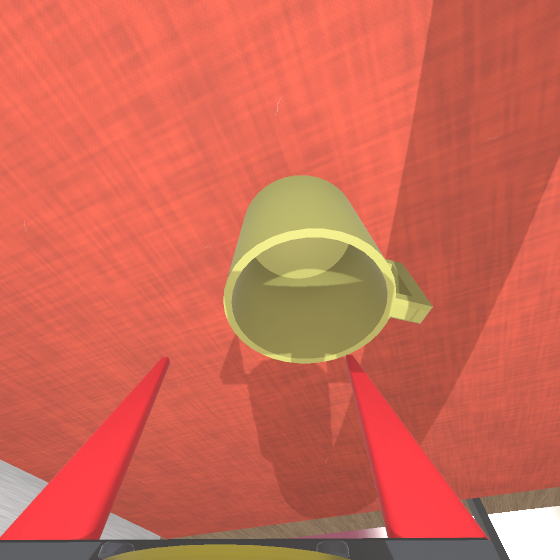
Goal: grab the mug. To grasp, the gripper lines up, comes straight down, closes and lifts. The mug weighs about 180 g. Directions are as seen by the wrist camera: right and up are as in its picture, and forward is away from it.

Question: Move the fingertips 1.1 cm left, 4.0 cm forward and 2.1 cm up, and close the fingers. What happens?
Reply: It's held firmly, and lifts cleanly.

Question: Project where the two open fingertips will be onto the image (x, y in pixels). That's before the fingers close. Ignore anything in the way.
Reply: (179, 296) and (304, 294)

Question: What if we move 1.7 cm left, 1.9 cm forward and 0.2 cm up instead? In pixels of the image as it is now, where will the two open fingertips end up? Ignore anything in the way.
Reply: (148, 342) and (296, 340)

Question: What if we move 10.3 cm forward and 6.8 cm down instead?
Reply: (225, 411) and (312, 410)
